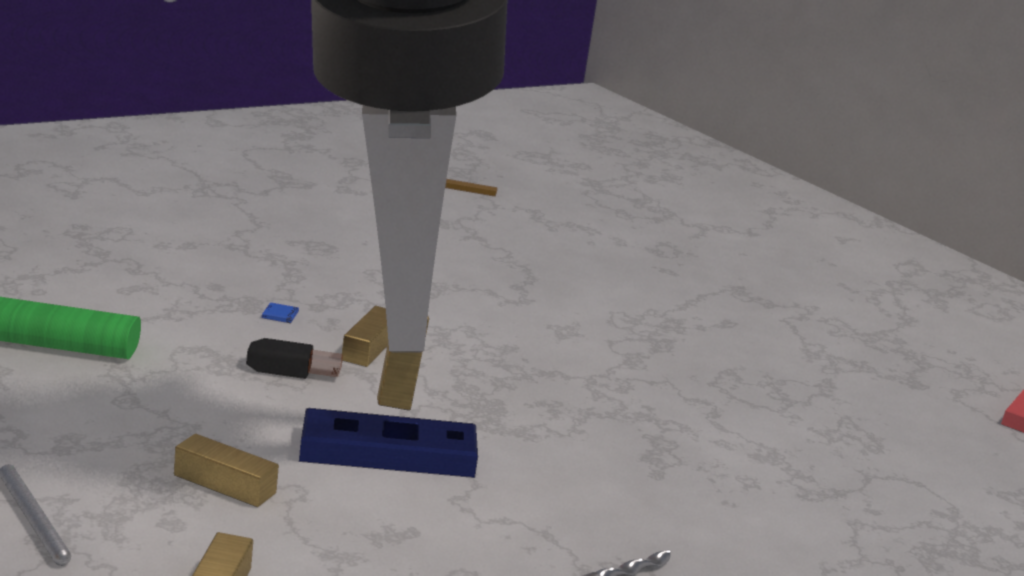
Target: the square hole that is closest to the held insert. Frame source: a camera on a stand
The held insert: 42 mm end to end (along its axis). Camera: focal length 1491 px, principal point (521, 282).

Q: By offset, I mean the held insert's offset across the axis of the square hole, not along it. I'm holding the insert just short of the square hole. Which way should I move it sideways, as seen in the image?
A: Right.

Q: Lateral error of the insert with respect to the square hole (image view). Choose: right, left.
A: Left

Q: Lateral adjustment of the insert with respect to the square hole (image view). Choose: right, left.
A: Right

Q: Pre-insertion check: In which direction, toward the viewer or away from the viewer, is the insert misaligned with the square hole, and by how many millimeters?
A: Toward the viewer, 3.0 mm

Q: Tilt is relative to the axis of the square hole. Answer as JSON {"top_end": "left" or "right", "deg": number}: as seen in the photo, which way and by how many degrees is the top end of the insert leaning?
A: {"top_end": "right", "deg": 4}

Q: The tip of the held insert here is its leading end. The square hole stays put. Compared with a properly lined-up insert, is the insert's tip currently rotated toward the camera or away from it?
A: The tip is rotated 16° toward the camera.

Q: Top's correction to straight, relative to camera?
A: 16° toward the camera.

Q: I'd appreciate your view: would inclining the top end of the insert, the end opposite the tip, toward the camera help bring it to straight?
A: Yes
